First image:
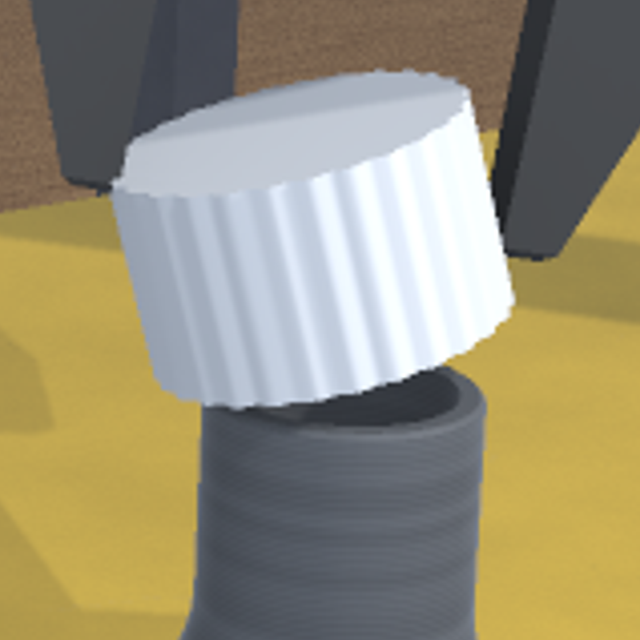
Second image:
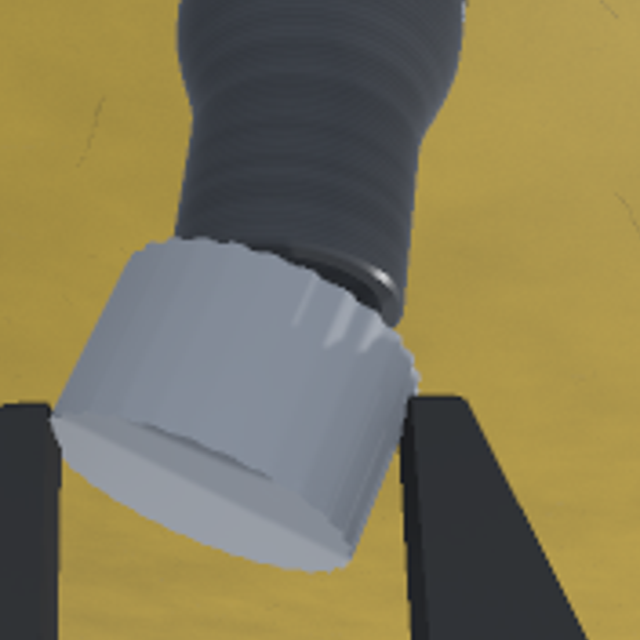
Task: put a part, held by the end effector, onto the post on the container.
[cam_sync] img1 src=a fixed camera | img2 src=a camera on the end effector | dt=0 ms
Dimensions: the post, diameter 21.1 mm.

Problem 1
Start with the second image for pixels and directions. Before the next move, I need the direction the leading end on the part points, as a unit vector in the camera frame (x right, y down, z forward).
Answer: [0.39, -0.88, 0.27]

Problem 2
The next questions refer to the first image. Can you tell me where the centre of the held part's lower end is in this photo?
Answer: [333, 333]

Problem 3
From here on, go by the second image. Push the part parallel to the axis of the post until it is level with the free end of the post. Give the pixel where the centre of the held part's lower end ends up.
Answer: [274, 297]

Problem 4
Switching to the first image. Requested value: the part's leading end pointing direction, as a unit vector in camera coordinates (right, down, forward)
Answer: [0.23, 0.95, 0.20]

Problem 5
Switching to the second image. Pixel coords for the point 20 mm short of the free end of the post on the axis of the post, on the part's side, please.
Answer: [255, 520]

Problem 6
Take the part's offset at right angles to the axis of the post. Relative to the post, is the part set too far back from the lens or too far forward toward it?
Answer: Too far forward toward the lens, 1.3 mm.

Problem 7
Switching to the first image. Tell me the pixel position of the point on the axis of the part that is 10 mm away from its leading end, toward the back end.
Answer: [304, 207]

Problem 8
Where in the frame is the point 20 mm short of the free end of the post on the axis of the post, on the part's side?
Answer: [357, 126]

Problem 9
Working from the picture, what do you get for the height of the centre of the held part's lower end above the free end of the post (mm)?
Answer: 3.7

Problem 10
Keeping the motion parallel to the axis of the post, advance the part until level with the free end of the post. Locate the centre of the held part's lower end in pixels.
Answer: [330, 381]

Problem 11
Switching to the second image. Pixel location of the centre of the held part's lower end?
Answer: [269, 336]

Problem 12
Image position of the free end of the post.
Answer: [283, 305]

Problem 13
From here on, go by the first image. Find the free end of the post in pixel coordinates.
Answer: [344, 387]

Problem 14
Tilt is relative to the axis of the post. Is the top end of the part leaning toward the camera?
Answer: Yes

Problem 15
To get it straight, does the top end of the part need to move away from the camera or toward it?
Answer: Away
